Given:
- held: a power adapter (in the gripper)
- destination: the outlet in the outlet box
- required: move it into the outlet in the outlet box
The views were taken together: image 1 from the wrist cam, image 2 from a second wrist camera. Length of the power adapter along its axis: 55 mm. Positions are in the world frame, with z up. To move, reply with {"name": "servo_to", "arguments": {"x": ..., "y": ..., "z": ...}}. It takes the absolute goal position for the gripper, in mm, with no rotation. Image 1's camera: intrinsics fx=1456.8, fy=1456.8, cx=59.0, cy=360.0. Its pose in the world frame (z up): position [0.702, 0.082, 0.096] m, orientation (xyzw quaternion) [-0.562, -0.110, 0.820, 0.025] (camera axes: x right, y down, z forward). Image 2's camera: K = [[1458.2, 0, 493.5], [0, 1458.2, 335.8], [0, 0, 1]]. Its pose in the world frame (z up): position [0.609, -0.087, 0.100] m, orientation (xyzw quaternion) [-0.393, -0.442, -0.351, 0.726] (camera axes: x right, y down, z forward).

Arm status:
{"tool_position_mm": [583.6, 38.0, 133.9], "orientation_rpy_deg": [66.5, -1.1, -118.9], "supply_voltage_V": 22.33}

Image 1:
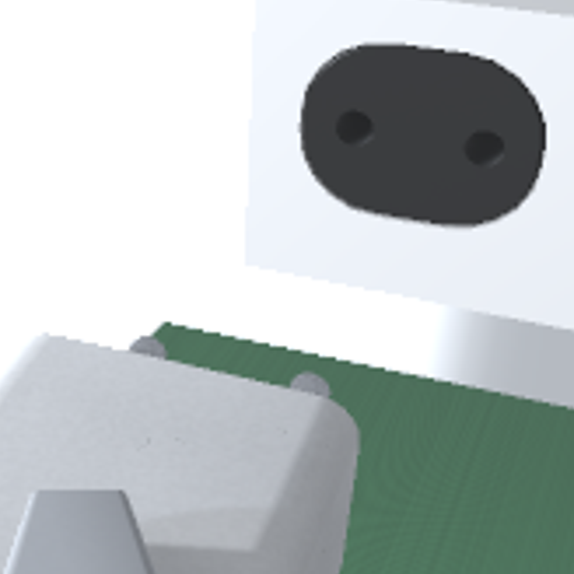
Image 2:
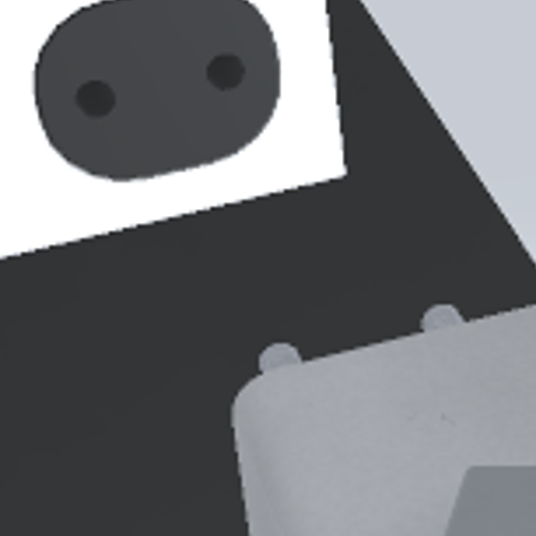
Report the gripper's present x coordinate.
583.6 mm

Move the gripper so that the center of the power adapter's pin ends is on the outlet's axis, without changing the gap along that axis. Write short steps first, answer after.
Now at [583.6, 38.0, 133.9]
Move by [-1.9, -3.3, -6.7]
x: 583.6 - 1.9 = 581.7
y: 38.0 - 3.3 = 34.7
z: 133.9 - 6.7 = 127.2
Final answer: {"name": "servo_to", "arguments": {"x": 581.7, "y": 34.7, "z": 127.2}}
